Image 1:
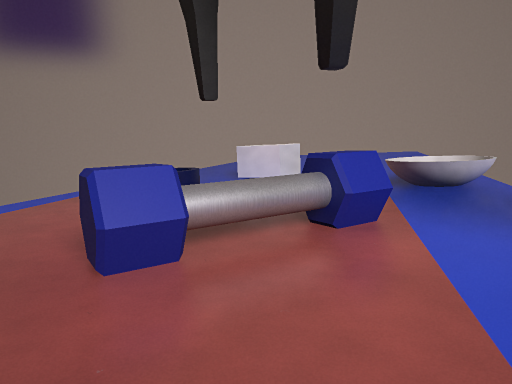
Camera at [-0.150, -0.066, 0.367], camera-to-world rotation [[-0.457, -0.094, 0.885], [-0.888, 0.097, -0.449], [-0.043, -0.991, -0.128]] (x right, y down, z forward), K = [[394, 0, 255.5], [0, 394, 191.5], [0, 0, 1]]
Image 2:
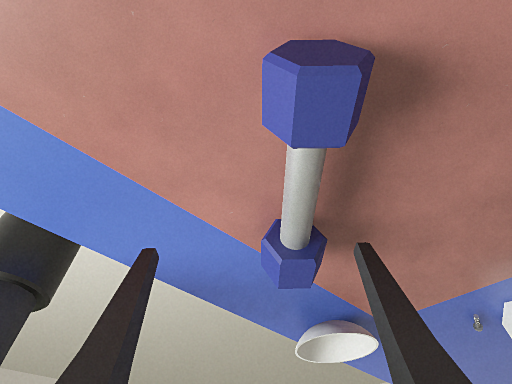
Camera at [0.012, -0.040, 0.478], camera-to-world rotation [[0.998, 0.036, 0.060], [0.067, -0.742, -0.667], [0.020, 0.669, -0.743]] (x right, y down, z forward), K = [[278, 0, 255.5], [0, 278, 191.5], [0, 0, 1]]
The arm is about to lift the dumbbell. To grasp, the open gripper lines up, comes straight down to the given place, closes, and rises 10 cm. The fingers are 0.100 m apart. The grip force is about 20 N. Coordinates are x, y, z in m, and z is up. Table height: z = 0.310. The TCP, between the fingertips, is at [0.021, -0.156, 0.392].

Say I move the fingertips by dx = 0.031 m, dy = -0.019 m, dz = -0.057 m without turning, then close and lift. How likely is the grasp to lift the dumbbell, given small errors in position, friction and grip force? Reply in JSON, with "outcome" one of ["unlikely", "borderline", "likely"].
{"outcome": "borderline"}

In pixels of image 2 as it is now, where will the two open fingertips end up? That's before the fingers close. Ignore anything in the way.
[225, 202] and [366, 198]

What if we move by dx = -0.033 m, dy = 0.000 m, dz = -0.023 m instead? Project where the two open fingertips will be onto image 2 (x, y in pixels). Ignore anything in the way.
[107, 217] and [286, 212]

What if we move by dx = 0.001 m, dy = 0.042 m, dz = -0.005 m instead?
[146, 181] and [384, 175]

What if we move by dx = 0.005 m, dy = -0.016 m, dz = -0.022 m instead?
[178, 238] and [343, 233]

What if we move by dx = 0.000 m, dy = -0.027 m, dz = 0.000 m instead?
[165, 280] and [340, 275]

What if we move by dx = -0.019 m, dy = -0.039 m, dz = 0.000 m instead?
[136, 290] and [304, 285]

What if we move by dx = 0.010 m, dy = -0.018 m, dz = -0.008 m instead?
[183, 259] and [357, 254]

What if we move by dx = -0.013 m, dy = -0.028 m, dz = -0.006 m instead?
[145, 271] and [316, 267]

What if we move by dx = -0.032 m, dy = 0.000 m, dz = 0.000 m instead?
[92, 250] and [293, 245]
